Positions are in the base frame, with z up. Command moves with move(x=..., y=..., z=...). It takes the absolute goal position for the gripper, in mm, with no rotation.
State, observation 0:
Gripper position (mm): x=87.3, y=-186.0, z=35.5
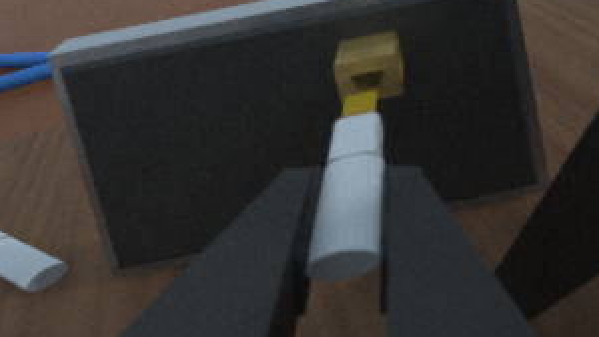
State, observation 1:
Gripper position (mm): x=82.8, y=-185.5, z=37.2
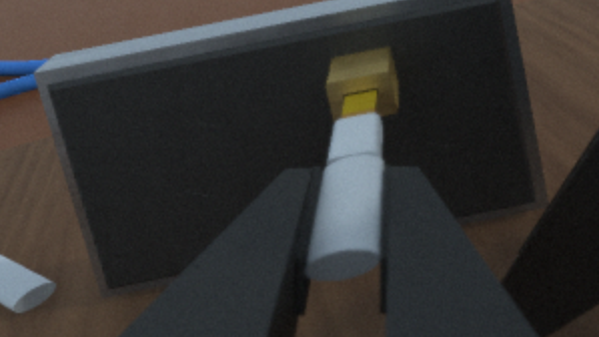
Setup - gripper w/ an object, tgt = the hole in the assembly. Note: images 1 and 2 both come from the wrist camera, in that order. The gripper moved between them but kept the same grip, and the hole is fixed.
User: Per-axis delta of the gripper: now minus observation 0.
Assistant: x=-4.5, y=0.5, z=1.7
